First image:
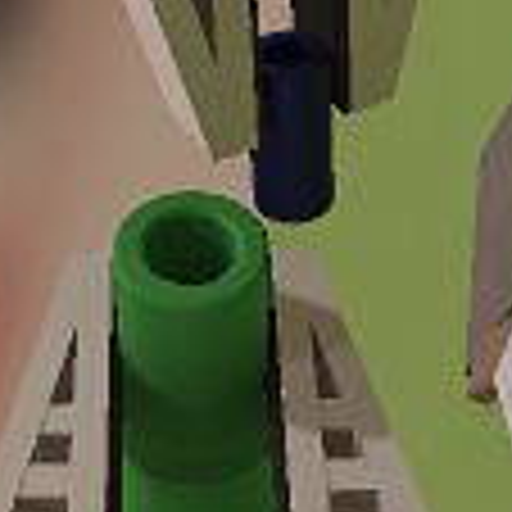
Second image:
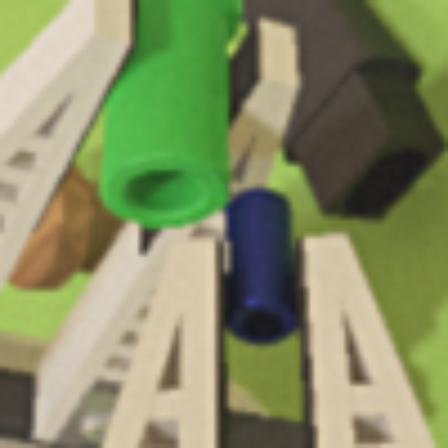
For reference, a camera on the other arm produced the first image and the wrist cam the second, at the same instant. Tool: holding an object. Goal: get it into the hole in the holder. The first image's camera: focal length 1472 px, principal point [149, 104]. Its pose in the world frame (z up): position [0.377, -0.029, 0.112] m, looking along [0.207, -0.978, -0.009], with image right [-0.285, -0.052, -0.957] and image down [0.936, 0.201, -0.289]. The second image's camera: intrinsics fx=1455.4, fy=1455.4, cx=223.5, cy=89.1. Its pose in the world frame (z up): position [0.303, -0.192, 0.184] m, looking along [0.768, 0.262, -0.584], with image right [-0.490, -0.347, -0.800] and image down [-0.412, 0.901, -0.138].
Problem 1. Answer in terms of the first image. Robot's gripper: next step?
Swing the object's back end 4.1° right and 8.0° towards the camera, pivoting on its leading end. Move the object 8.3 mm left and 3.7 mm towards the camera. Then push it straight in.
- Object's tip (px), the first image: [294, 197]
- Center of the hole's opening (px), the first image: [190, 245]
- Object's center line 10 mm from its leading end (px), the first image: [288, 97]
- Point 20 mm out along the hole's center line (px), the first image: [185, 61]
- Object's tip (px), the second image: [258, 210]
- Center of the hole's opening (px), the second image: [165, 194]
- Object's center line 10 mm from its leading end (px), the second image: [261, 289]
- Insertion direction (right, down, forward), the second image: [-0.01, -0.78, 0.63]
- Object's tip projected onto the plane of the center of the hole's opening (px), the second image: [258, 195]
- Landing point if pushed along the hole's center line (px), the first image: [293, 212]

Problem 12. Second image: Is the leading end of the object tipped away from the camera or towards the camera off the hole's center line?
Away

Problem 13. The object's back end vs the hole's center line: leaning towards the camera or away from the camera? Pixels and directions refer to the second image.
Towards
